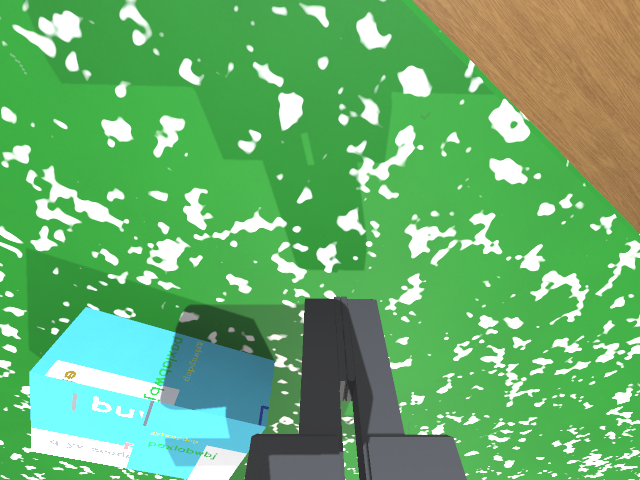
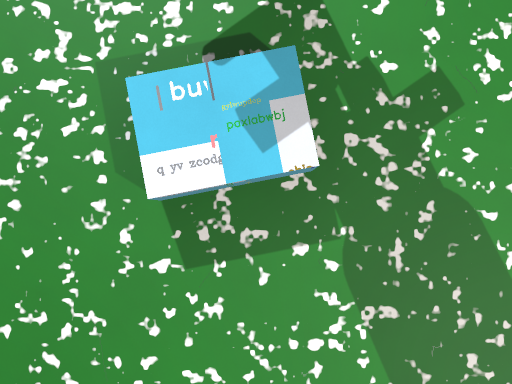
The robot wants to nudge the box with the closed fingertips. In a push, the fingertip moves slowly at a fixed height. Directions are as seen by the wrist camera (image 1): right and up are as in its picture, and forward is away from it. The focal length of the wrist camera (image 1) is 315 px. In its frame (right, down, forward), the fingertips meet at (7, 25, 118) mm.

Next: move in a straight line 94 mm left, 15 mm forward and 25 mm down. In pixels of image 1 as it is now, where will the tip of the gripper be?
(115, 357)

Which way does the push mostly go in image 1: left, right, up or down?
left

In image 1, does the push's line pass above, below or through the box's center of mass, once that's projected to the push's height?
Above it

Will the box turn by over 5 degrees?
Yes.
